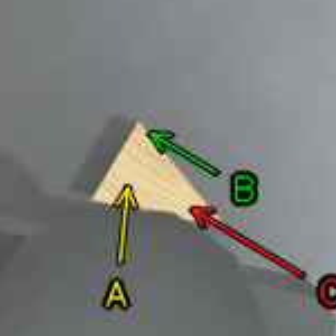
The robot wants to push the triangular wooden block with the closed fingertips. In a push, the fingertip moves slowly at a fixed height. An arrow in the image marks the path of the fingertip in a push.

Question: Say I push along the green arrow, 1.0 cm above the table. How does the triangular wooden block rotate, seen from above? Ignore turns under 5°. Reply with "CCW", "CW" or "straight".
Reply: CCW
